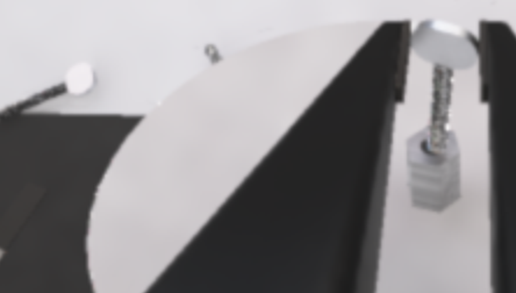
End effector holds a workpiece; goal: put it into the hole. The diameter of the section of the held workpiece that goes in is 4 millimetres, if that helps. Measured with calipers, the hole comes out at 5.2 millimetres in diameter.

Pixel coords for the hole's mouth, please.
(432, 145)
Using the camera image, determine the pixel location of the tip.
(436, 146)
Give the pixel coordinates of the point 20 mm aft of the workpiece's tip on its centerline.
(442, 81)
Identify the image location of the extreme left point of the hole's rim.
(420, 146)
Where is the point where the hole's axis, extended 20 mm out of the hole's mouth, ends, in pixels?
(430, 72)
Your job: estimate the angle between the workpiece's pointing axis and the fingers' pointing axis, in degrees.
83
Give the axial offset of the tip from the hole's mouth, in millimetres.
1.7
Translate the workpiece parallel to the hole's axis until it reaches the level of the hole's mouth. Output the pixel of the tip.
(437, 152)
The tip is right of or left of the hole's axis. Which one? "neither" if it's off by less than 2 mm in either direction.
neither
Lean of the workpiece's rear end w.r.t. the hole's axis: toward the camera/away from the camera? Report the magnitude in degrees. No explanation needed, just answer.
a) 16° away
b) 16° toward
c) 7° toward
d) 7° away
c
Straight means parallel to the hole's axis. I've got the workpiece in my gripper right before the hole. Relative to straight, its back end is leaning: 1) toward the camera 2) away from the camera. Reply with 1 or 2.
1
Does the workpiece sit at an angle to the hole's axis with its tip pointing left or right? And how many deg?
4° left
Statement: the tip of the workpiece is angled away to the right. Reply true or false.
false
